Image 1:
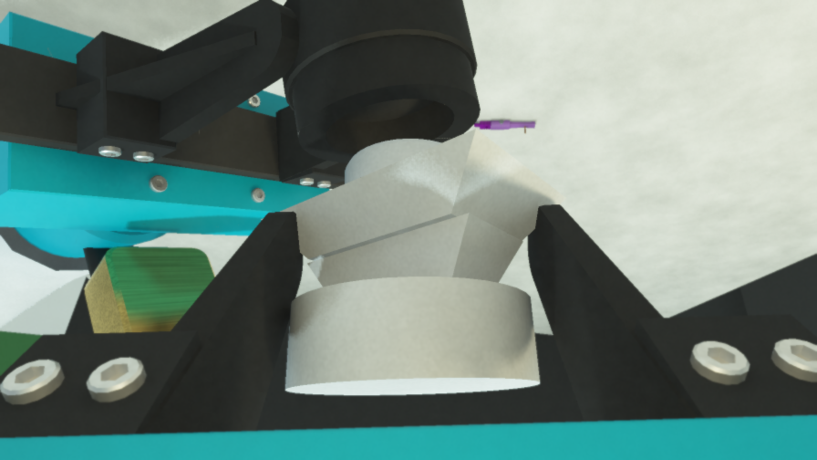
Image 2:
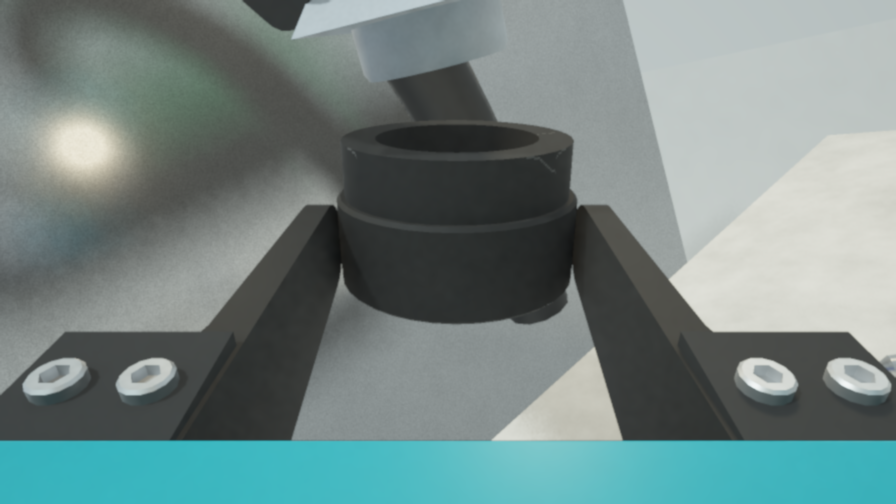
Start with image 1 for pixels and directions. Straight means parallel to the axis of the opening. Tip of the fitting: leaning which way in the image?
Right
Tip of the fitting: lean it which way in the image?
Left
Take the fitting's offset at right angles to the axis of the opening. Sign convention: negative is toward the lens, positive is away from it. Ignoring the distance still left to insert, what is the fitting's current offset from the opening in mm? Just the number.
-6.1
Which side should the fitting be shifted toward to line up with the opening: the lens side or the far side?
the far side
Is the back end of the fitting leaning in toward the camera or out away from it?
toward
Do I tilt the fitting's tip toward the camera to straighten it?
Yes.
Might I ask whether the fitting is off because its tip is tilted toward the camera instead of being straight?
No
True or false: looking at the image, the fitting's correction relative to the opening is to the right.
False
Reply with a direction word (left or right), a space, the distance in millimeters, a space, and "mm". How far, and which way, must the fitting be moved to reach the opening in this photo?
left 2.2 mm
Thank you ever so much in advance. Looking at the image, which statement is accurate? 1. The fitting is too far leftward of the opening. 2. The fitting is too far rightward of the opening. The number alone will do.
2
